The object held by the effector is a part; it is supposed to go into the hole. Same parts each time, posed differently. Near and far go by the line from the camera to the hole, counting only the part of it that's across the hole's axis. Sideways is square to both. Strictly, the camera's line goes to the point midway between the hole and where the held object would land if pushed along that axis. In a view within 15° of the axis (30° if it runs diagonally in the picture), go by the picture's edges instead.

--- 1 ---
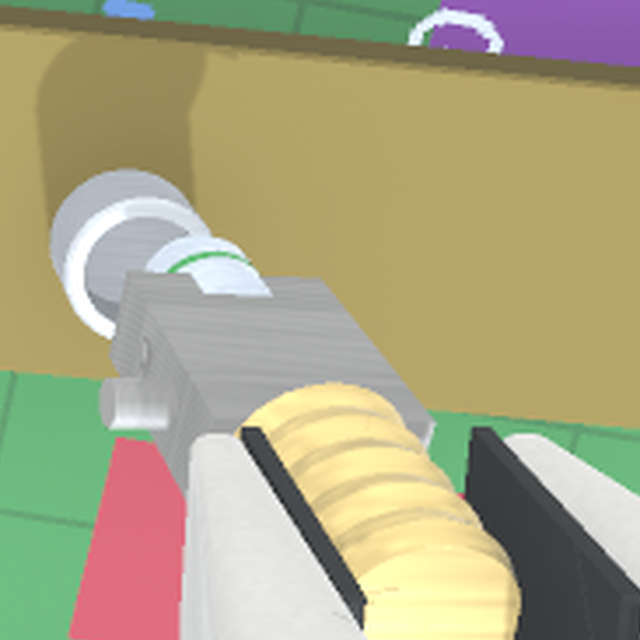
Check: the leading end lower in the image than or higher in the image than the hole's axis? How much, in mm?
0 mm

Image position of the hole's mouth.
(143, 273)

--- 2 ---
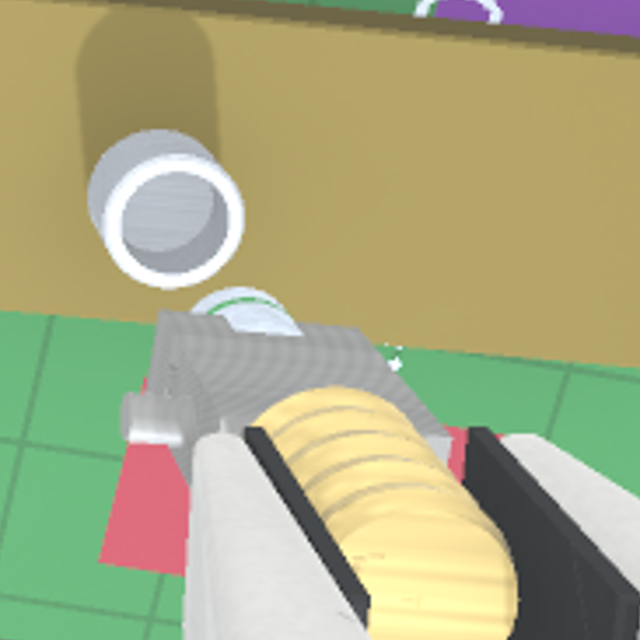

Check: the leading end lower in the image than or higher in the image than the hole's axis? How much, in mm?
Lower, 4 mm

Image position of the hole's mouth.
(174, 223)

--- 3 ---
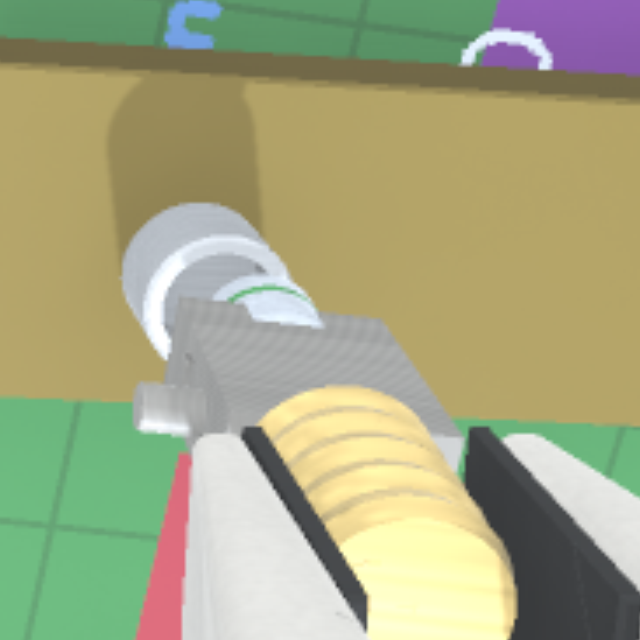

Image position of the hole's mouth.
(220, 308)

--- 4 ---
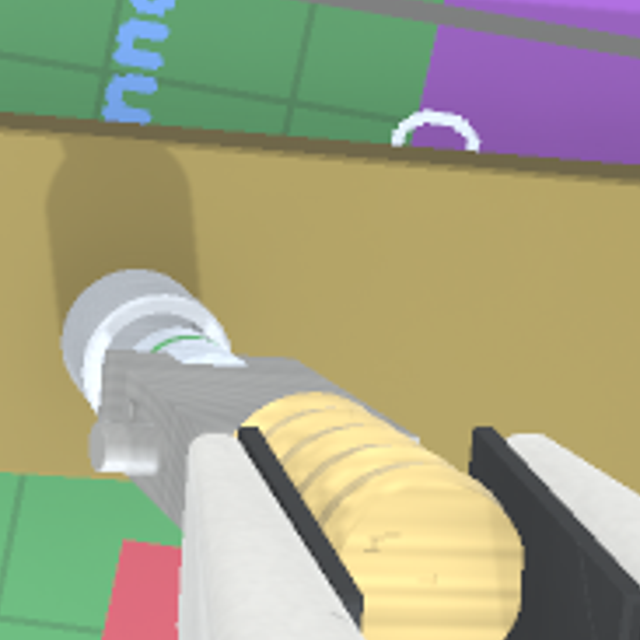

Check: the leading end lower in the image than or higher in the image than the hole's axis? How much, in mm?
0 mm

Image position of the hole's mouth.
(159, 369)

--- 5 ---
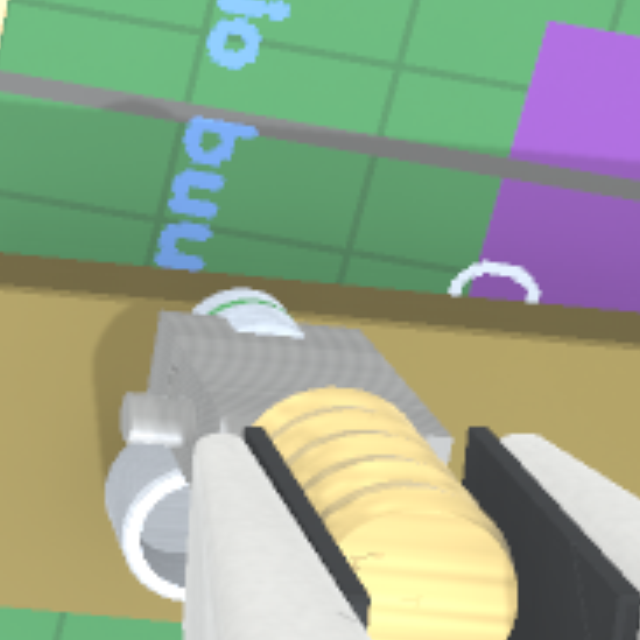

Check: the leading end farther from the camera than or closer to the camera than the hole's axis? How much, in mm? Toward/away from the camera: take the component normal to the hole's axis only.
Closer, 15 mm

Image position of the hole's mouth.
(197, 536)

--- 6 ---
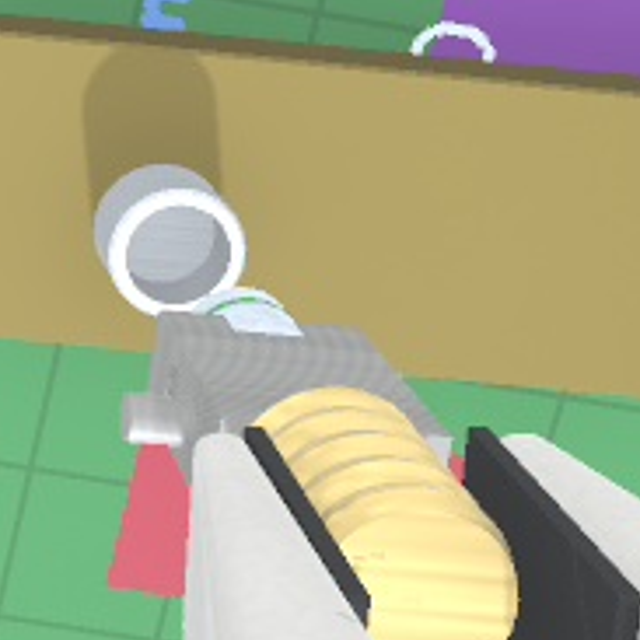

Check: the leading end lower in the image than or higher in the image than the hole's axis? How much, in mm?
0 mm

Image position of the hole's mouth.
(178, 255)

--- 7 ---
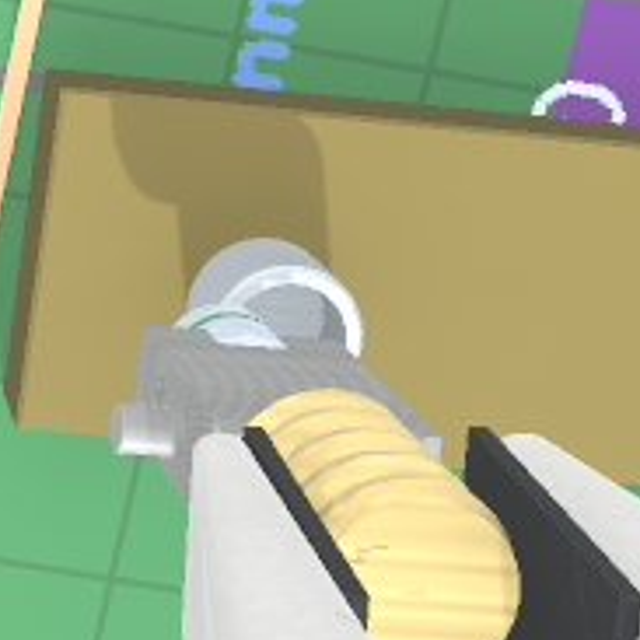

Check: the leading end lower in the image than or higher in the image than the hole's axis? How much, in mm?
Lower, 1 mm

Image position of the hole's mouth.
(287, 340)

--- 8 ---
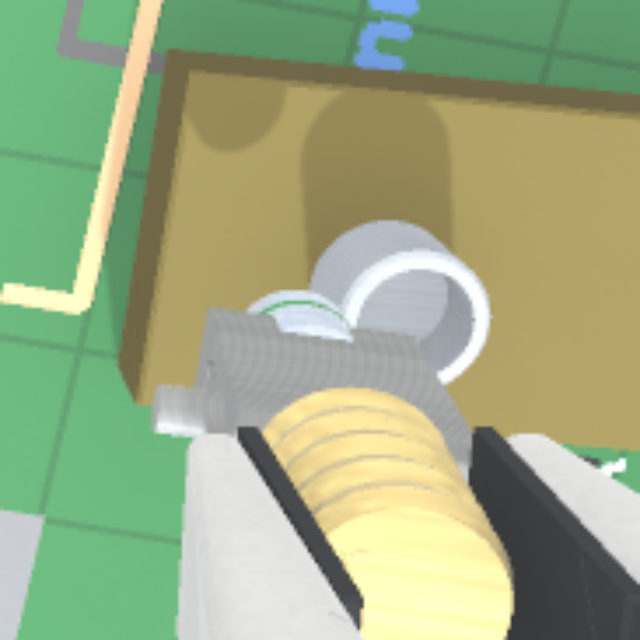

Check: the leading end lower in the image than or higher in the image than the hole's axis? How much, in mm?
0 mm

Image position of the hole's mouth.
(415, 324)
